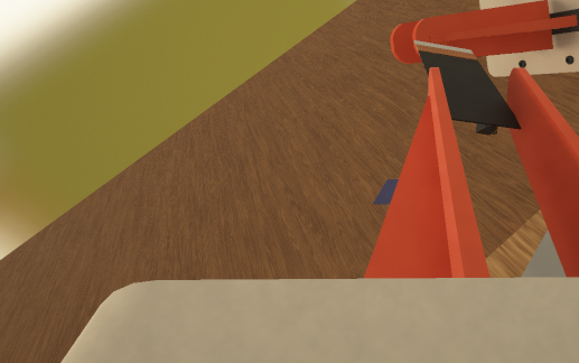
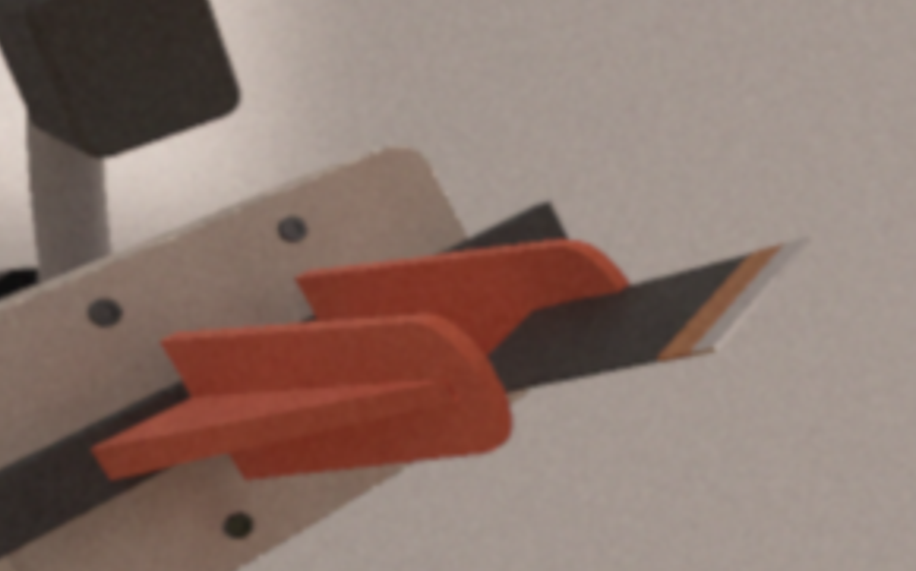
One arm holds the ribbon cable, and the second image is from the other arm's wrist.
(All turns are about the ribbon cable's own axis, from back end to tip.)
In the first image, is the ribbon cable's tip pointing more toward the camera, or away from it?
Away
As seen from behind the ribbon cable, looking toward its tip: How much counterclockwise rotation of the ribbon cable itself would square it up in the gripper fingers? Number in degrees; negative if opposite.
12
